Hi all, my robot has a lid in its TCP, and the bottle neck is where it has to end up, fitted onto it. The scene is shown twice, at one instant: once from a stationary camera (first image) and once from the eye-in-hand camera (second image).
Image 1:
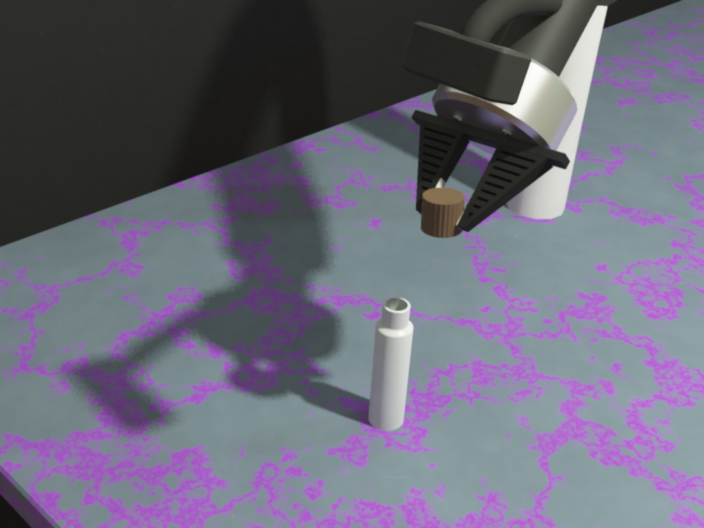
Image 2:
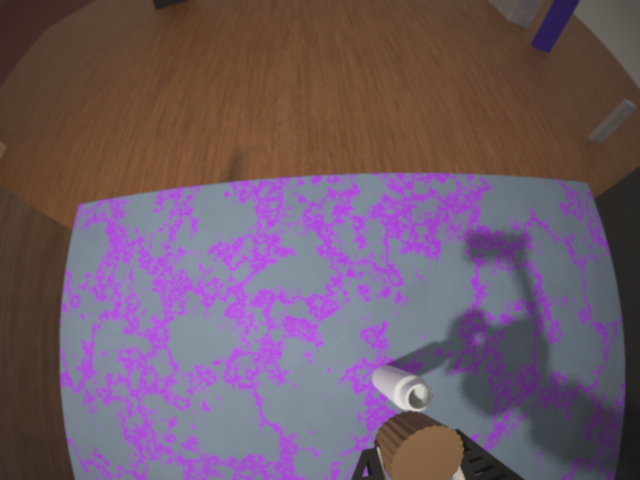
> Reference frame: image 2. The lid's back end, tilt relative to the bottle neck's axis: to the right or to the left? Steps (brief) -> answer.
Leading end at (405, 440)
20 mm back along its center line: (428, 460)
If it were straight, that would be at (424, 461)
The difference has a component of 4.4 px to the right
At about 3.21 px/mm, that's 4.4 / 3.21 = 1.4 mm
Its back end leans asin(1.4 / 20) = 4° that way, so its leading end points to the left
=> Right
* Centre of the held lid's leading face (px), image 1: (441, 228)
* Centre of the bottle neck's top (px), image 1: (396, 304)
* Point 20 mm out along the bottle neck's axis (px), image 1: (399, 277)
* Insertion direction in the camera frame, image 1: [-0.05, 0.85, 0.52]
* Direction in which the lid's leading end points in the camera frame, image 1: [0.00, 0.88, 0.48]
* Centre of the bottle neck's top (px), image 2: (419, 397)
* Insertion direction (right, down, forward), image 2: [0.01, 0.32, 0.95]
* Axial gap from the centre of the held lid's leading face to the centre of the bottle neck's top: 67.5 mm
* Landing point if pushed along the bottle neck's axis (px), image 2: (373, 402)
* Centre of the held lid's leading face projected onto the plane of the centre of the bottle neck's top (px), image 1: (430, 324)

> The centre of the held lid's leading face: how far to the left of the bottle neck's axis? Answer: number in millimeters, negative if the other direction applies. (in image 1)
-22.1

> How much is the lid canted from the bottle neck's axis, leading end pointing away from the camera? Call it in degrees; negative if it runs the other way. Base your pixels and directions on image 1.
-3

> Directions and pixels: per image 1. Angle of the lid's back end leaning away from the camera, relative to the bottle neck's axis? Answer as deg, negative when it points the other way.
3
